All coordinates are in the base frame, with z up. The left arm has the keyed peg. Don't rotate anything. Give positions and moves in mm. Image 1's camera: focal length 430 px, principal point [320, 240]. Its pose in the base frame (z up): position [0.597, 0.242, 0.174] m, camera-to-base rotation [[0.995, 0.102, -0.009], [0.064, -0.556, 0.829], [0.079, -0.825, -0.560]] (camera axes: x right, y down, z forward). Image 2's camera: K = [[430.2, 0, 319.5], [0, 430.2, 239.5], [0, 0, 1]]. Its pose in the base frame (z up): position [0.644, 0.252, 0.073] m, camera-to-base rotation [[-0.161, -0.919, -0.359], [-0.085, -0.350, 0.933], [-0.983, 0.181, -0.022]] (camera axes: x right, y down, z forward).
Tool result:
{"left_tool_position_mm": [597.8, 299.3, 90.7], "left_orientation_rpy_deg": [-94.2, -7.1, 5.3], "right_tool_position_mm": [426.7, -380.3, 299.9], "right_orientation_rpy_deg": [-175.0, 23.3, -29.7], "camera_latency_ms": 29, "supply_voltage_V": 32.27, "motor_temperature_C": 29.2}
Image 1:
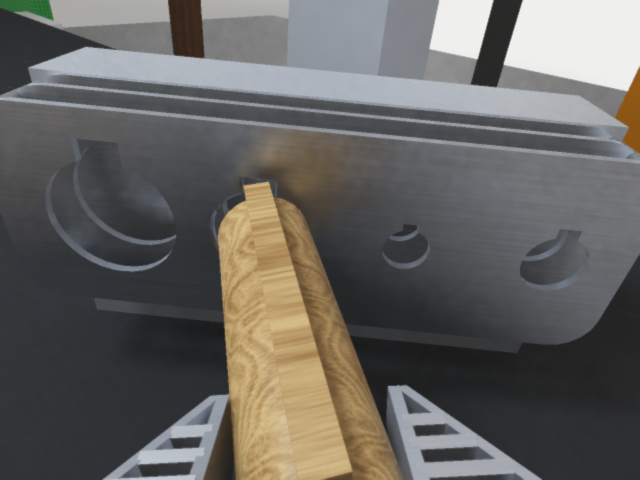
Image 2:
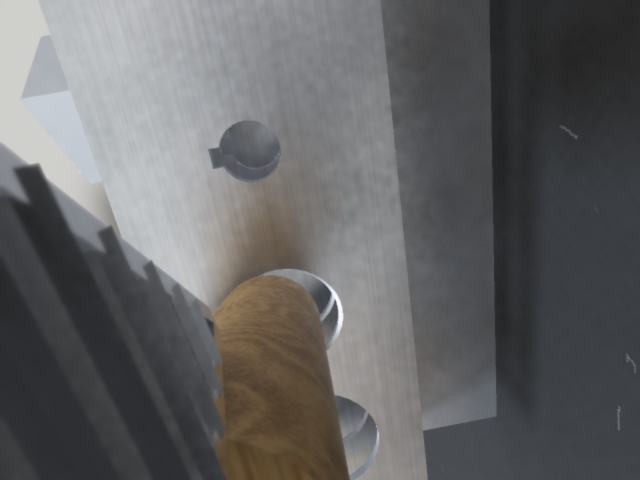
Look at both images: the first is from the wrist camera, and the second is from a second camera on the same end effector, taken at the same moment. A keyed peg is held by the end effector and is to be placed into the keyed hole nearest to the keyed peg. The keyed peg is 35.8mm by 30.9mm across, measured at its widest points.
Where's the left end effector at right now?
[597.8, 299.3, 90.7]
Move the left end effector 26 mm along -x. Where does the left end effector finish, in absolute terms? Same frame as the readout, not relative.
[571.8, 299.3, 90.7]
